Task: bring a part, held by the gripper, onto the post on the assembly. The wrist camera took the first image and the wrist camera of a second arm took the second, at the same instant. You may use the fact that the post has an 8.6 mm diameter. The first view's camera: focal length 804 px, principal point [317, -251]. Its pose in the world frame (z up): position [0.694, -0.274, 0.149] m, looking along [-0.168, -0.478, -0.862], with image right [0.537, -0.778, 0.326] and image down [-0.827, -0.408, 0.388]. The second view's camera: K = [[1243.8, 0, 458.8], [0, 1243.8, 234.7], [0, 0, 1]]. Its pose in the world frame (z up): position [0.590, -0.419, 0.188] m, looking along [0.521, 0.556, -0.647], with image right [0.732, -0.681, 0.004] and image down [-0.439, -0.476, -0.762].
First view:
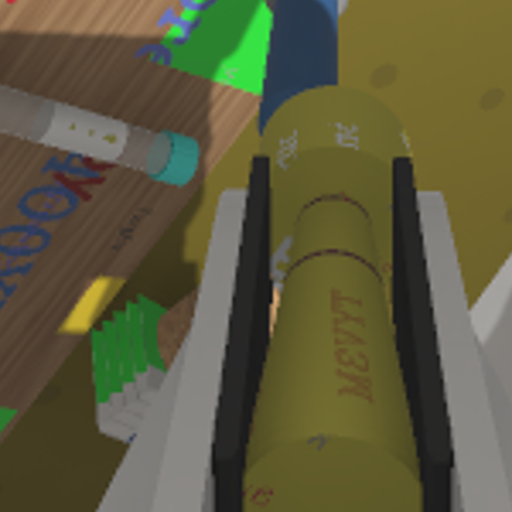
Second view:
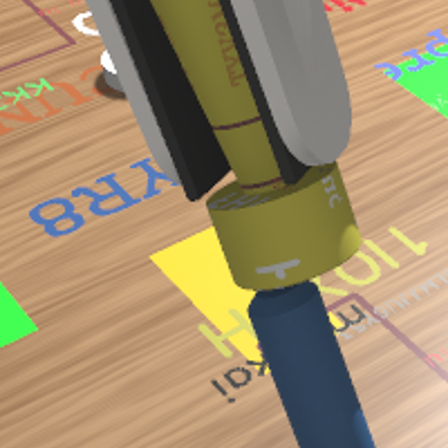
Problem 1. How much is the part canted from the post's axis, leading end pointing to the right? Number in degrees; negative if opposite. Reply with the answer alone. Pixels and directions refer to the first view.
0.7
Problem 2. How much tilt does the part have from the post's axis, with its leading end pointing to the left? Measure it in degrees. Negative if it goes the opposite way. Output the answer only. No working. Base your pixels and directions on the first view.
-0.7
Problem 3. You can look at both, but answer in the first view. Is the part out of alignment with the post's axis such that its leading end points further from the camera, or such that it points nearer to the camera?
further
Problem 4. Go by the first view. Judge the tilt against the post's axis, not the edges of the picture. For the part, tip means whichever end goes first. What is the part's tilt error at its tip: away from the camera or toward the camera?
The tip is off by 2.6° away from the camera.
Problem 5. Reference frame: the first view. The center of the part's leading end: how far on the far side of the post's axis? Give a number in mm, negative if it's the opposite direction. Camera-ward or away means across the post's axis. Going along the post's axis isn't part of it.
0.0
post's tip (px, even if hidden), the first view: [297, 134]
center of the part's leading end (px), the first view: [334, 153]
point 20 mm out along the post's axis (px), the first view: [287, 302]
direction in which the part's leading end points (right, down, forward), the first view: [0.03, -0.14, 0.99]
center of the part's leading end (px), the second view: [298, 261]
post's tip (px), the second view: [278, 286]
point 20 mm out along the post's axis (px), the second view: [218, 125]
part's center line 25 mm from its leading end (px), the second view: [225, 48]
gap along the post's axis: 2.8 mm
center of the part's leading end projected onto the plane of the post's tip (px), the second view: [306, 283]
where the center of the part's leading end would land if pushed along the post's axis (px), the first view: [334, 135]
